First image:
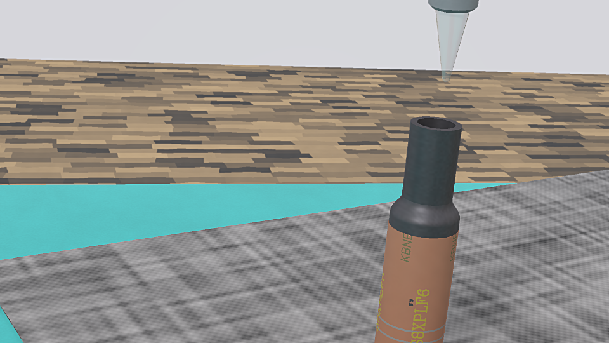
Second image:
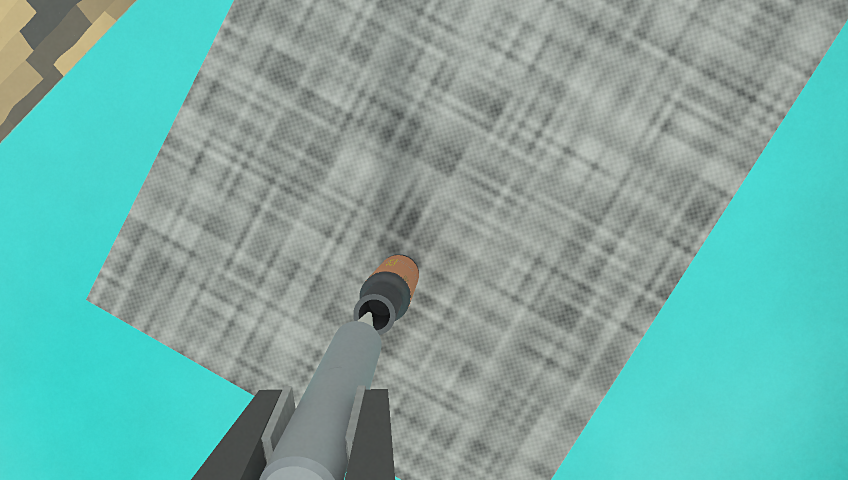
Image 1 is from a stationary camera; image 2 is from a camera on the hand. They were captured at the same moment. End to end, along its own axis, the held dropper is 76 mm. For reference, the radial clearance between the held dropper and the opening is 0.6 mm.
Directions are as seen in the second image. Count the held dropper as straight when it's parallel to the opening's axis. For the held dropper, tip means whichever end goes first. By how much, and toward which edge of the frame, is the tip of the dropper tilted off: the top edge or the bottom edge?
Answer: 7° toward the top edge

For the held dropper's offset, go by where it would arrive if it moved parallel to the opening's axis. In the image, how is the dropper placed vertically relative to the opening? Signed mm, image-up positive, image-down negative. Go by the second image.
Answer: +2.8 mm

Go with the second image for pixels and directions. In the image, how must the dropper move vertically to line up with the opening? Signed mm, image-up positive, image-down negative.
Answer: -2.8 mm
